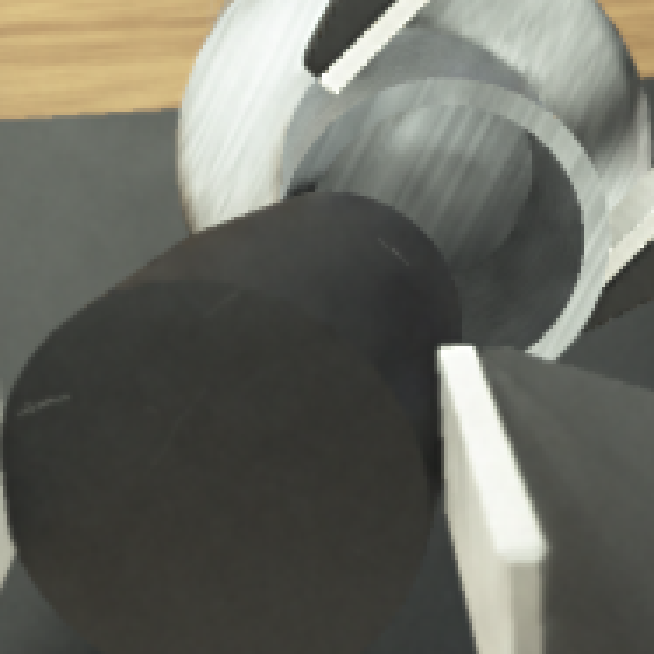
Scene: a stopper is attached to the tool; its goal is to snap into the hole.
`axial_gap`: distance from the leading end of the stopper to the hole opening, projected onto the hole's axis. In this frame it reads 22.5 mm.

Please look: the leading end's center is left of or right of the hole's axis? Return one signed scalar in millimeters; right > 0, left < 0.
-11.4
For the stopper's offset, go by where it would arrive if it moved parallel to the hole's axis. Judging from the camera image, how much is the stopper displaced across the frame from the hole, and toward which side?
11.4 mm toward the left
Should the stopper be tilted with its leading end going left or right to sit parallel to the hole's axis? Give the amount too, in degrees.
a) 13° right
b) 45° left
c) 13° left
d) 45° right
c
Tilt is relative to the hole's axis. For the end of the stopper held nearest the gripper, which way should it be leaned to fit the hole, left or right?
right
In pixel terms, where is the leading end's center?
(335, 315)
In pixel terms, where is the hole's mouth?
(444, 244)
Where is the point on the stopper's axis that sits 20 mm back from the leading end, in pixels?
(280, 393)
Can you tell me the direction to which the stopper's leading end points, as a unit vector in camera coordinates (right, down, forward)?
[0.17, -0.30, 0.94]
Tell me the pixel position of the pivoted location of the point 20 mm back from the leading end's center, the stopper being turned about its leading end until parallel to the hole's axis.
(340, 387)
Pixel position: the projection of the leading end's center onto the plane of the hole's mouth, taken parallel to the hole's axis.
(330, 254)
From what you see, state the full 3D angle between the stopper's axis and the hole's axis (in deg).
13
